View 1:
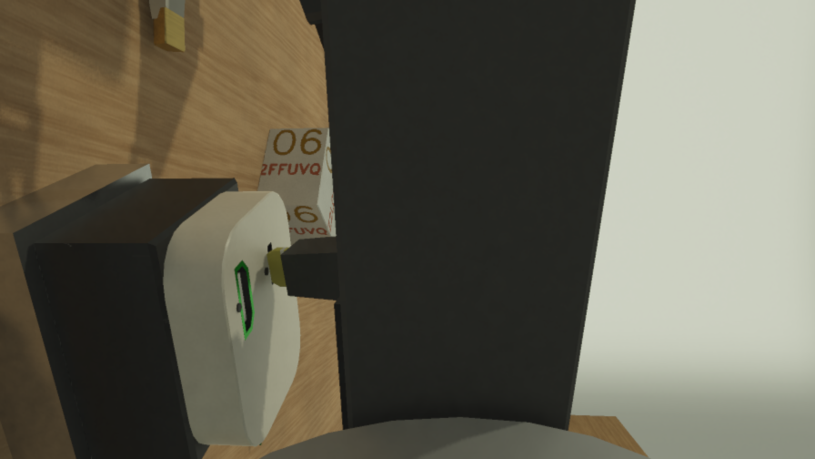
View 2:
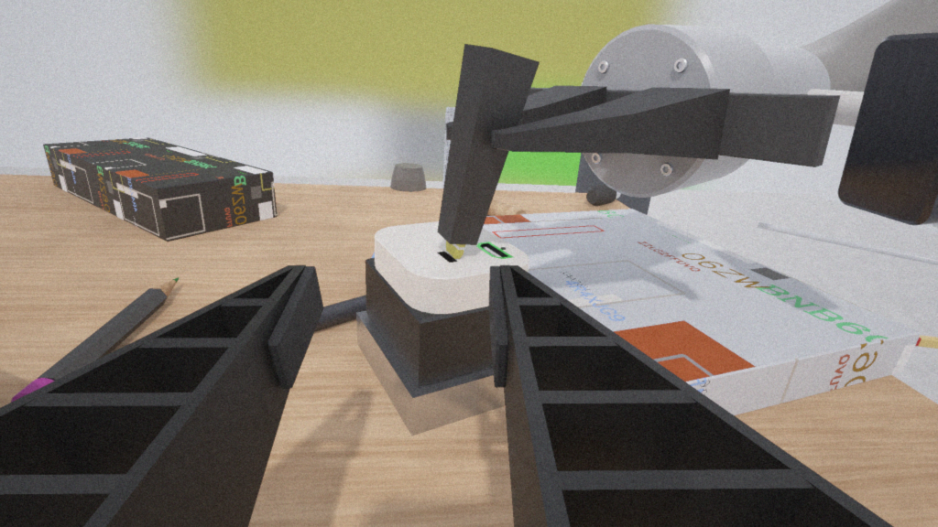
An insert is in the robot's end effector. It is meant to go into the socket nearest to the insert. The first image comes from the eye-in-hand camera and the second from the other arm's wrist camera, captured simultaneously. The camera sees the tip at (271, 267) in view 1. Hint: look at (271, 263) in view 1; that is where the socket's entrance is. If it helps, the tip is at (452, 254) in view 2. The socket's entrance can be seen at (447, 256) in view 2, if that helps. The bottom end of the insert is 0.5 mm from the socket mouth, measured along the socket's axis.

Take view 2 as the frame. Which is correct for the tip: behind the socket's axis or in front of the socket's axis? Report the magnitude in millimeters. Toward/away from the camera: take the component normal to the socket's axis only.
0.9 mm behind
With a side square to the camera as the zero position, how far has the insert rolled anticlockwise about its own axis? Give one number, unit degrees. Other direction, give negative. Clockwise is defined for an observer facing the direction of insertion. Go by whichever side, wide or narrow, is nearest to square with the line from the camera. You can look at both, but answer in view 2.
31
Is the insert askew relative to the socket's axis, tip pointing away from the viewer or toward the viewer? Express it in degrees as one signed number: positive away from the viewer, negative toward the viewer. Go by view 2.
0
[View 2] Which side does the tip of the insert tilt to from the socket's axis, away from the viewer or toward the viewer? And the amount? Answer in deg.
0°
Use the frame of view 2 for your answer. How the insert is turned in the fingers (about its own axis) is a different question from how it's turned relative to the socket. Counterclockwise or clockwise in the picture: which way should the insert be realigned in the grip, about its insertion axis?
counterclockwise
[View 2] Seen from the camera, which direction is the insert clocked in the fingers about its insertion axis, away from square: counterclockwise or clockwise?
clockwise
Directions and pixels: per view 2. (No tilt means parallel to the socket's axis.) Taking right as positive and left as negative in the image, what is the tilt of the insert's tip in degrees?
-10°
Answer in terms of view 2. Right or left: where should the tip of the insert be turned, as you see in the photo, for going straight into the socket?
right
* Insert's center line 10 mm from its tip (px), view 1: (309, 267)
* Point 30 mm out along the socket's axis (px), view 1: (394, 264)
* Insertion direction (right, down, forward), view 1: [-0.99, 0.00, 0.11]
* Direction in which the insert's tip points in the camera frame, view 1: [-0.96, 0.02, 0.28]
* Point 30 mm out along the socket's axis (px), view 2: (451, 168)
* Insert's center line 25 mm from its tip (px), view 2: (470, 183)
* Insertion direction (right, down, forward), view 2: [-0.06, 0.92, 0.38]
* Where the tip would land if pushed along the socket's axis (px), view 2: (452, 256)
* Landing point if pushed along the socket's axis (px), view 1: (268, 267)
